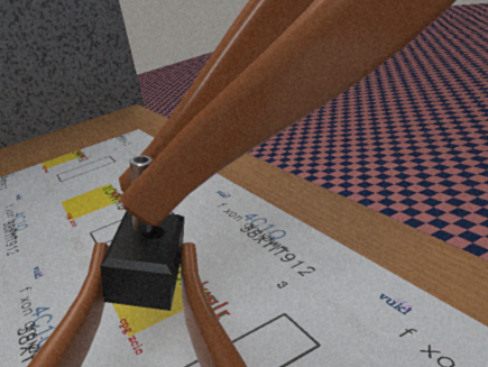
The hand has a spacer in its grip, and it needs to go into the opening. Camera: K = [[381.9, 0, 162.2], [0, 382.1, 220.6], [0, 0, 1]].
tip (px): (142, 227)
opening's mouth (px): (153, 232)
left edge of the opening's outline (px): (141, 232)
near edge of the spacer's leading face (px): (142, 233)
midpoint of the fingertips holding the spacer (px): (133, 205)
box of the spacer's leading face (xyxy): [132, 221, 153, 233]
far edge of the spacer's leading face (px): (142, 221)
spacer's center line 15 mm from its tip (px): (141, 190)
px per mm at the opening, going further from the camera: 1.6
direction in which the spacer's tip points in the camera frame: [-0.01, 0.83, 0.56]
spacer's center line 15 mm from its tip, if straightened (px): (141, 190)
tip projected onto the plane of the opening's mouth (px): (143, 233)
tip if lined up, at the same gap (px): (153, 226)
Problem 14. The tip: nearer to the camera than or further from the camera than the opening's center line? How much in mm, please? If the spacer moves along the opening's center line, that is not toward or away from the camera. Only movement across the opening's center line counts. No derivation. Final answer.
0.3 mm nearer
